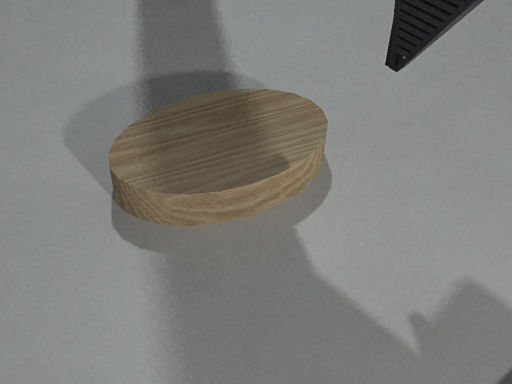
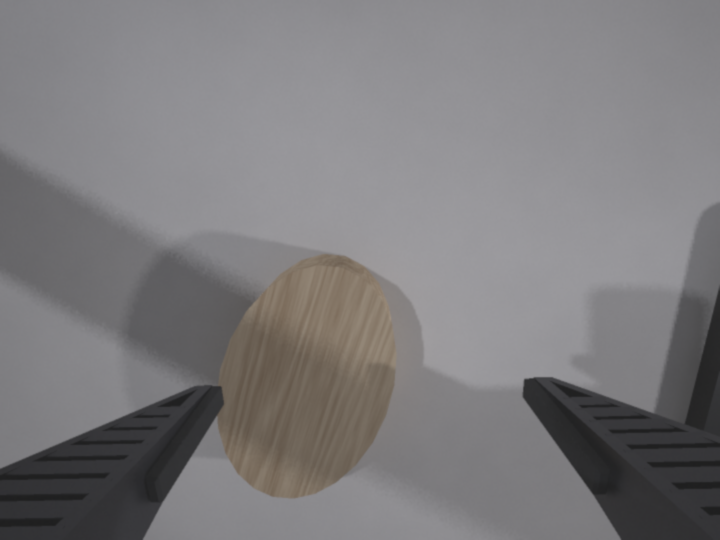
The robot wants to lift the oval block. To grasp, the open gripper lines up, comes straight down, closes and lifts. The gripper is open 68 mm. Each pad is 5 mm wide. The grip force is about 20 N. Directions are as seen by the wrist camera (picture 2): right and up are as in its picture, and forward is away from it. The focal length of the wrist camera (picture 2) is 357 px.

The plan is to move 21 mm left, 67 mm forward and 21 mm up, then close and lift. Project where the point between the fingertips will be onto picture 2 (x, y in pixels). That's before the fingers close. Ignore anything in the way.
(316, 286)

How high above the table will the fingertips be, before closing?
9 mm

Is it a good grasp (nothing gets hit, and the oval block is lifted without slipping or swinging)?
No.
